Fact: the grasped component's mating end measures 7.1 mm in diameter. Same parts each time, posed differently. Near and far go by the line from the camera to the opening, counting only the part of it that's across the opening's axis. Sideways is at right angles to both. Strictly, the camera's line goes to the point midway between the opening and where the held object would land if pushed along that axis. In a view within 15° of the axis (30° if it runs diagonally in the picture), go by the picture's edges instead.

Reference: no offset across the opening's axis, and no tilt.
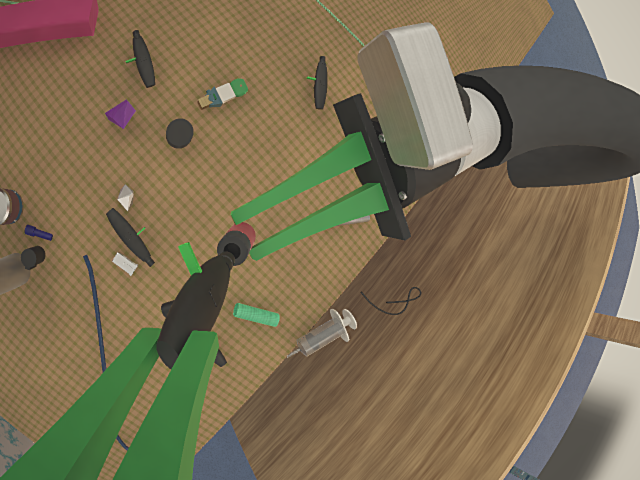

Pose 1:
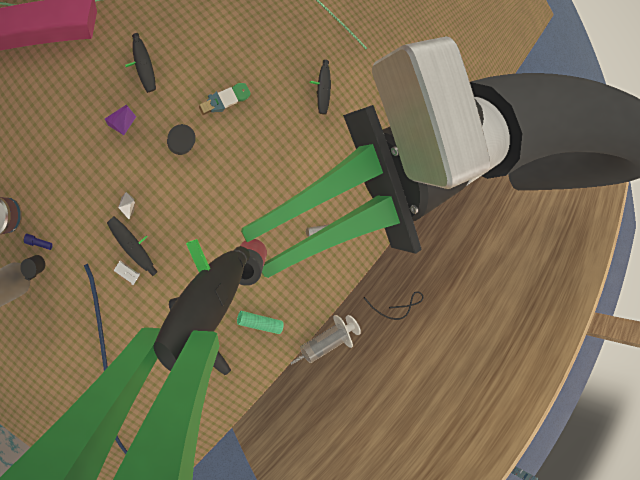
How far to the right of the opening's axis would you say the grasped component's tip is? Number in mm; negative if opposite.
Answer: -4.1
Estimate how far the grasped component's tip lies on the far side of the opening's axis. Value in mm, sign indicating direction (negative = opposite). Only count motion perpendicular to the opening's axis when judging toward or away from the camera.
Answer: -8.4
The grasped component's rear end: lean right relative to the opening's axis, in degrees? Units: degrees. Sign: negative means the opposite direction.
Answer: -5
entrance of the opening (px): [245, 271]
